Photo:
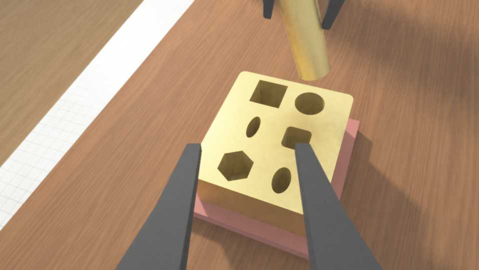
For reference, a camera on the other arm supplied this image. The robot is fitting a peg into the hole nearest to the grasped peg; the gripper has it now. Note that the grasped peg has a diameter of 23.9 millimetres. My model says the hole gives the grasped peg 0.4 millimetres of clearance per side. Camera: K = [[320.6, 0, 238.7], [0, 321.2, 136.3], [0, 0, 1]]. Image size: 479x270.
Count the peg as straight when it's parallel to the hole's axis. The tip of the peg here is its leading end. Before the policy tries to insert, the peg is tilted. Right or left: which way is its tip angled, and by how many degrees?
Right, 18 degrees
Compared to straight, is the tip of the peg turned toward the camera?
Yes
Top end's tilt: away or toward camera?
away
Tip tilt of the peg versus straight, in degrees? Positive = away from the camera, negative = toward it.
-8°
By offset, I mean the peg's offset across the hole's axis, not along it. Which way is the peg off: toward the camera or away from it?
Away from the camera, 4.0 mm.
